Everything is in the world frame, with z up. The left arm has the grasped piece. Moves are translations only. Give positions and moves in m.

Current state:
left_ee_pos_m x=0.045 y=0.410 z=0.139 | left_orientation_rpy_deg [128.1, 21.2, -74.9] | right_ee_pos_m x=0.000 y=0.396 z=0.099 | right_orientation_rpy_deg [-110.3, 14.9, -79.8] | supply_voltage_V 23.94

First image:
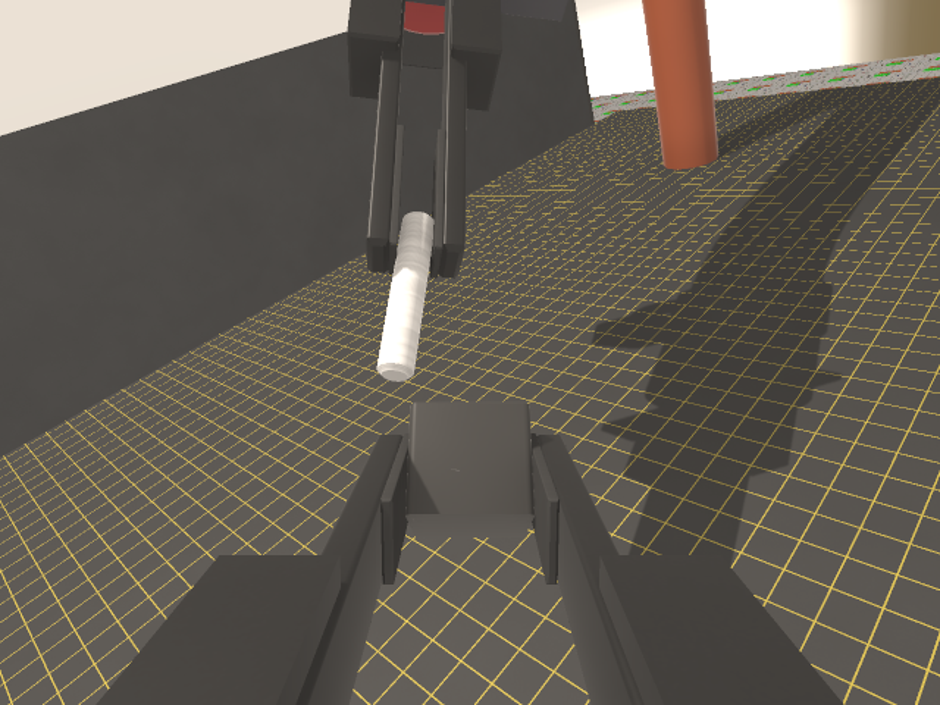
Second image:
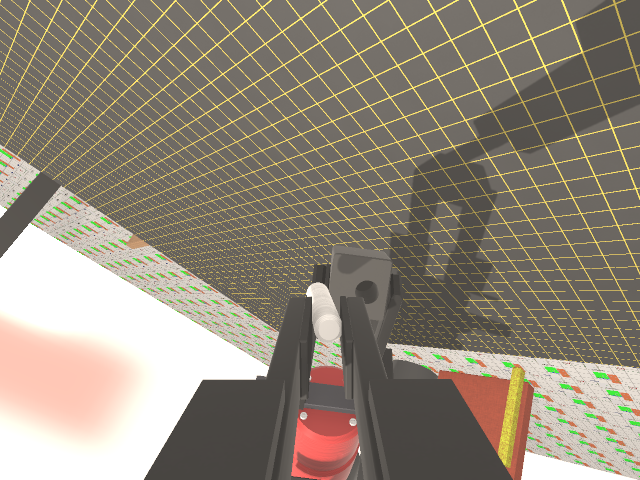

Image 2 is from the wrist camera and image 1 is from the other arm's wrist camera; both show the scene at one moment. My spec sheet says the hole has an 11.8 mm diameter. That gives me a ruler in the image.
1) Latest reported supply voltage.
23.94 V
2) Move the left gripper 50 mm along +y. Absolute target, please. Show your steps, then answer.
Now at x=0.045 y=0.410 z=0.139
Move by x=0.000 y=0.050 z=0.000
x: 0.045 + 0.000 = 0.045
y: 0.410 + 0.050 = 0.460
z: 0.139 + 0.000 = 0.139
So: x=0.045 y=0.460 z=0.139
